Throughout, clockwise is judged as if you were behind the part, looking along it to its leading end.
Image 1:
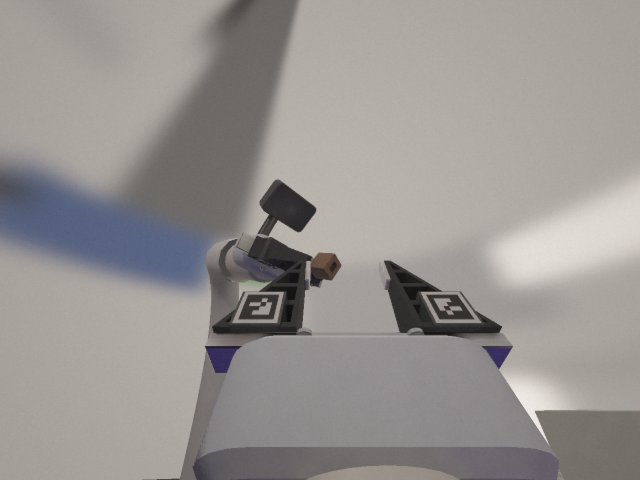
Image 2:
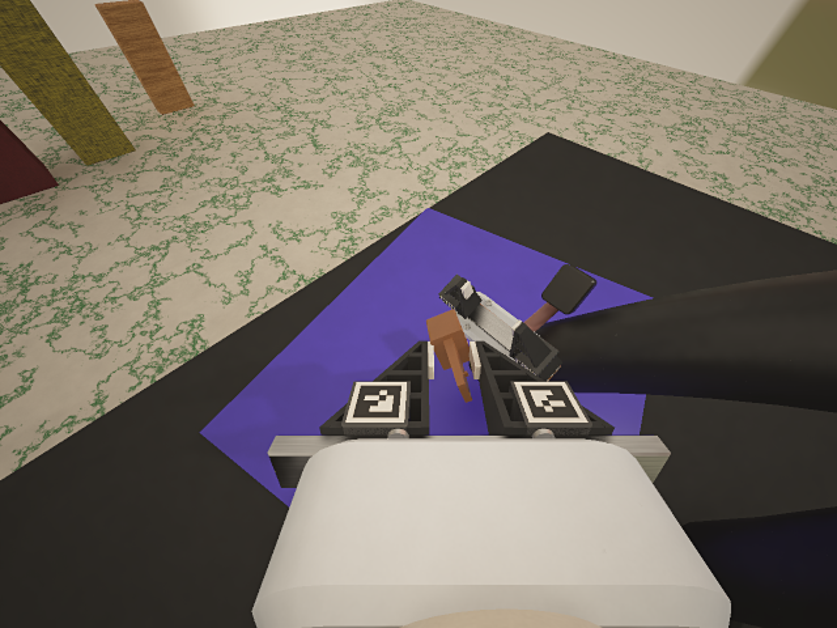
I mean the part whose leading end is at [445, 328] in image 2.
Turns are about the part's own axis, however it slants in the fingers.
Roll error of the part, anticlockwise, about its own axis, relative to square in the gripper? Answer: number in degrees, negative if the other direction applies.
22
